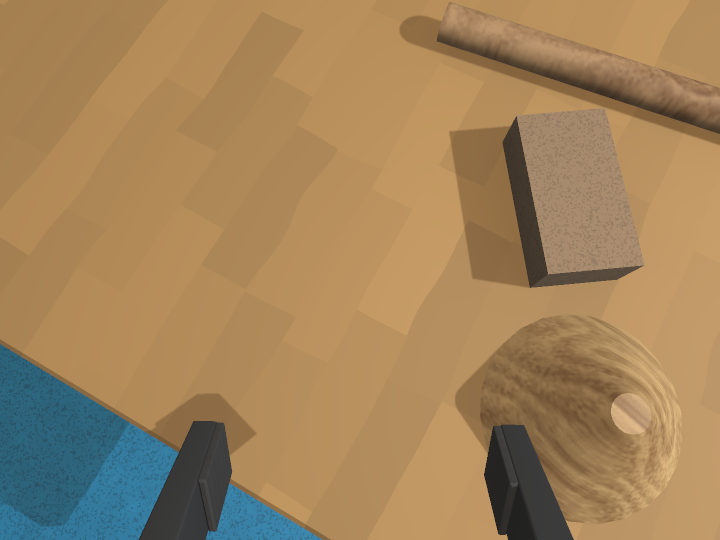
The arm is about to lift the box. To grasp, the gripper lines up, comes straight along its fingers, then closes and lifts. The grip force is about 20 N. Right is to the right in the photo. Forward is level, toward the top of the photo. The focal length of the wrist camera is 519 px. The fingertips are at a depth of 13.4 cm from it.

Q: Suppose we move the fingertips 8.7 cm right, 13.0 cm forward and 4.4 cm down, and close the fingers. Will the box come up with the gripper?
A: No.

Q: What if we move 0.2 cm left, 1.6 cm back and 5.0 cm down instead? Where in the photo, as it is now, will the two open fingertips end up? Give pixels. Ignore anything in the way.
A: [254, 488] and [450, 491]

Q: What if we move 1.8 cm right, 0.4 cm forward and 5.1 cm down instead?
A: [314, 426] and [503, 428]

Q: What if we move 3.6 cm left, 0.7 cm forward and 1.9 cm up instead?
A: [50, 418] and [346, 421]
